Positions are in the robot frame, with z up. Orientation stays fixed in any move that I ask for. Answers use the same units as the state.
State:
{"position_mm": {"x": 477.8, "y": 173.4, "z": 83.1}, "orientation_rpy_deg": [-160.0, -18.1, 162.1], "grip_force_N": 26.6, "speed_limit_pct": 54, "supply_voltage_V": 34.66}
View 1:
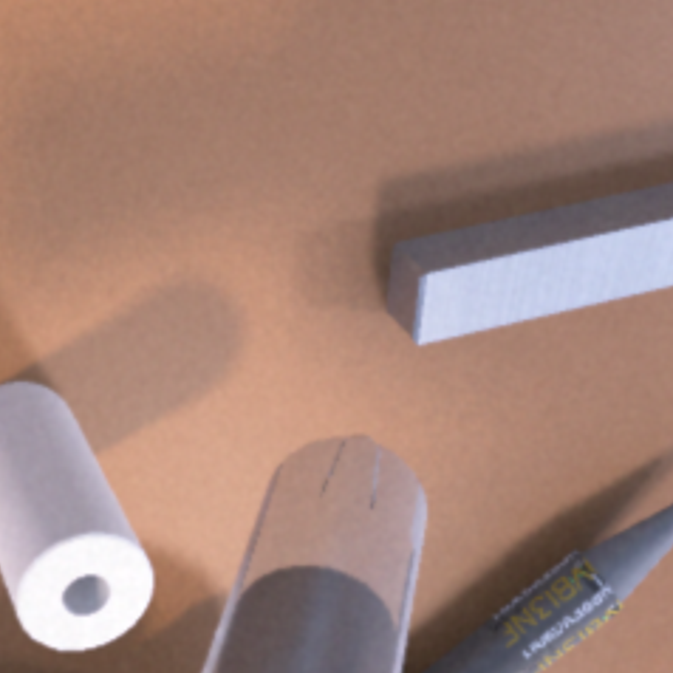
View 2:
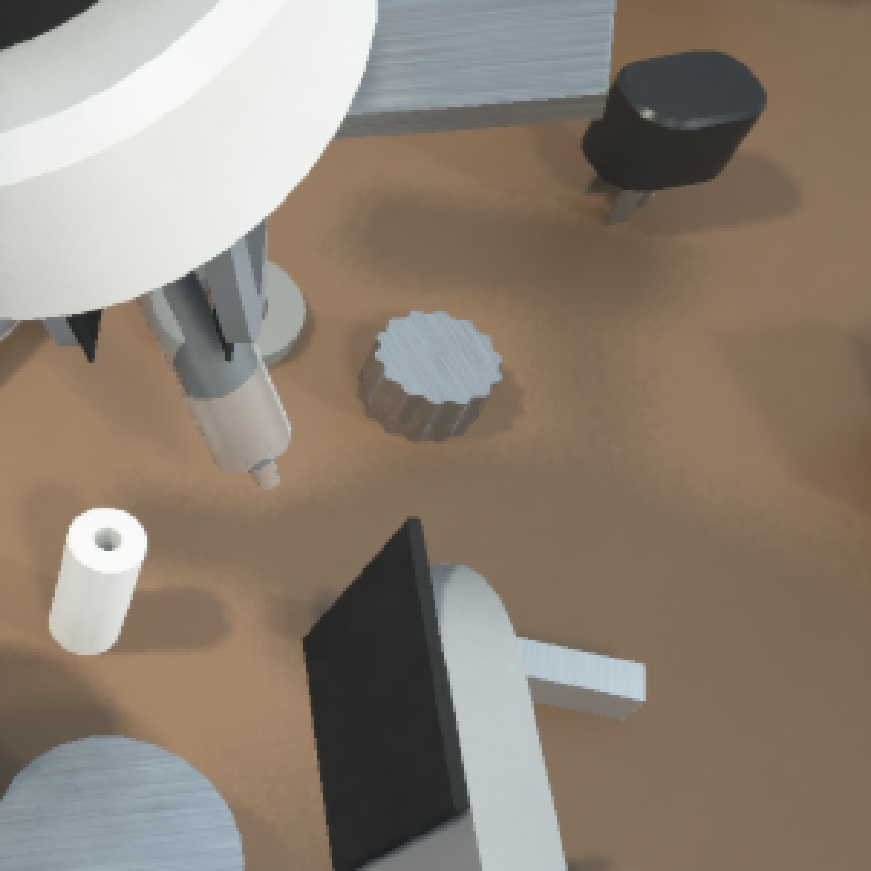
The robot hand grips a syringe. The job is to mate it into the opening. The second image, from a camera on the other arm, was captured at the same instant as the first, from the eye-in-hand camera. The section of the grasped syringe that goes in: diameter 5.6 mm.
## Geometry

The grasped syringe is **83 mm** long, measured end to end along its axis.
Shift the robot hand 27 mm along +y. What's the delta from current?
{"x": 0.0, "y": 27.0, "z": 0.0}
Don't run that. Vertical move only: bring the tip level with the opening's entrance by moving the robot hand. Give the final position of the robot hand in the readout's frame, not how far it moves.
{"x": 477.8, "y": 173.4, "z": 74.4}
